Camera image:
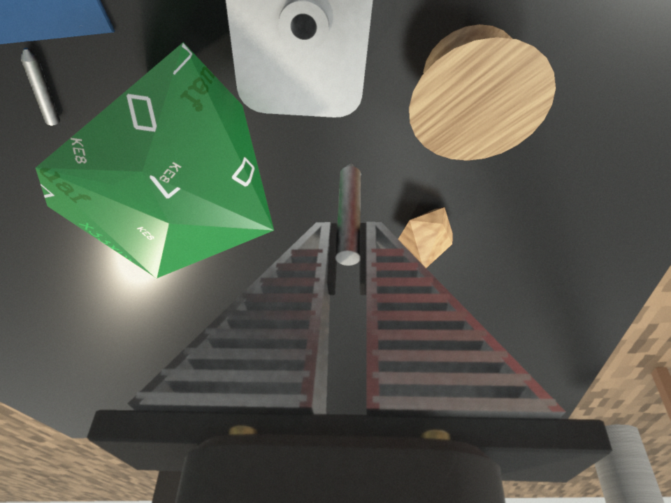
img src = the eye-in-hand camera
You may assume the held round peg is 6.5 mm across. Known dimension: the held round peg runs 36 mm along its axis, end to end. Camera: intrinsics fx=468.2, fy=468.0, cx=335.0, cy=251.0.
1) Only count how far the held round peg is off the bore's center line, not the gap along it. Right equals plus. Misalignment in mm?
17.3 mm
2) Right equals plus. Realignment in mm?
-17.3 mm
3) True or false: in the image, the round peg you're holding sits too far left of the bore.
False
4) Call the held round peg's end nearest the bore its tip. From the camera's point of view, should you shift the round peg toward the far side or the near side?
The near side
